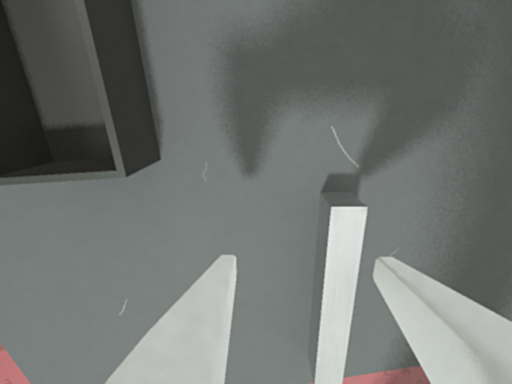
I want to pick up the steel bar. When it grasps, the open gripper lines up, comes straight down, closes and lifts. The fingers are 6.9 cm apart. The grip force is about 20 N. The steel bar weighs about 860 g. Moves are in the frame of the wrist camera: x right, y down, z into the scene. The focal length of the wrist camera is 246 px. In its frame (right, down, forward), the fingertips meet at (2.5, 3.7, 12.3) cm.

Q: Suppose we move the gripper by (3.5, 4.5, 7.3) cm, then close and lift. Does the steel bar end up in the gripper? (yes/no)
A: yes

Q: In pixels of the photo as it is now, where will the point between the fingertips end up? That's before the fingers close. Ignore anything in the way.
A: (331, 295)
